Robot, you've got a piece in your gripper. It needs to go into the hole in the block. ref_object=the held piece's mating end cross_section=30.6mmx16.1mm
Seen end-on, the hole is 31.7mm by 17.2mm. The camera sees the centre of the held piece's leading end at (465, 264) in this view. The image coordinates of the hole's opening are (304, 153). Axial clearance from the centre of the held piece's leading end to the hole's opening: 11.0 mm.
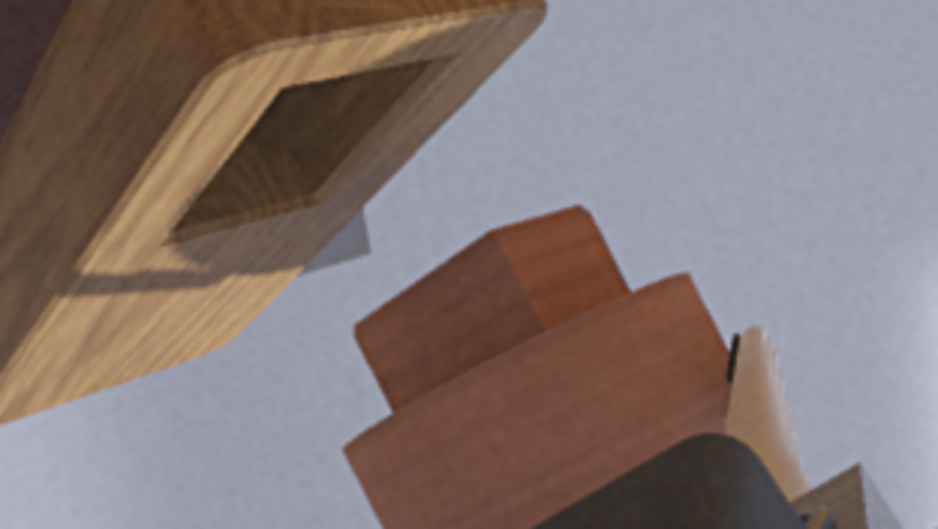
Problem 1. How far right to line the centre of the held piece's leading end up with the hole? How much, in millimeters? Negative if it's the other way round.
-9
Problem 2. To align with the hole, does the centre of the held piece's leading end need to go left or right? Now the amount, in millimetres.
left, 9 mm
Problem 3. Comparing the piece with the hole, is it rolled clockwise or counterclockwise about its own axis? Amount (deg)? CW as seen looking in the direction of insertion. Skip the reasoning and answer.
clockwise, 7 degrees
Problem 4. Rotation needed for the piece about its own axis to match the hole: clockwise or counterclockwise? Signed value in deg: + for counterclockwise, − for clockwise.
7
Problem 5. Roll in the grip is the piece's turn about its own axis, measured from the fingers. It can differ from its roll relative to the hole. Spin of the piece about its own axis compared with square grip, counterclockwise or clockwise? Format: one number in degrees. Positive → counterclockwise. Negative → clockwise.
28
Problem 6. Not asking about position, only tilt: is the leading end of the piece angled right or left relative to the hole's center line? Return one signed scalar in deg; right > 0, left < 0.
1
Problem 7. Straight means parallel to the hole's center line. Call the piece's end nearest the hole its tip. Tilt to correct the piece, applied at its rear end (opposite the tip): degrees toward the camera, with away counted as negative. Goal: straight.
2°
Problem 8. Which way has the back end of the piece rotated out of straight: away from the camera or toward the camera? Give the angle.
Away from the camera, 2°
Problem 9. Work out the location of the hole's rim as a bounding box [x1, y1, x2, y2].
[170, 59, 448, 241]
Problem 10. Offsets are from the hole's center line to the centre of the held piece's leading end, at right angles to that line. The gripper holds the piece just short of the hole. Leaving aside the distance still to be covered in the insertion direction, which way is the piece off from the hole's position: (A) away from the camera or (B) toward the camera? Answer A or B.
A
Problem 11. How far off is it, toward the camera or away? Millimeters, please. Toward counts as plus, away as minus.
-32 mm
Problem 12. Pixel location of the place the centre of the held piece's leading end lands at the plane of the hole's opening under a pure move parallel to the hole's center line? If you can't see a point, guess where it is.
(422, 186)
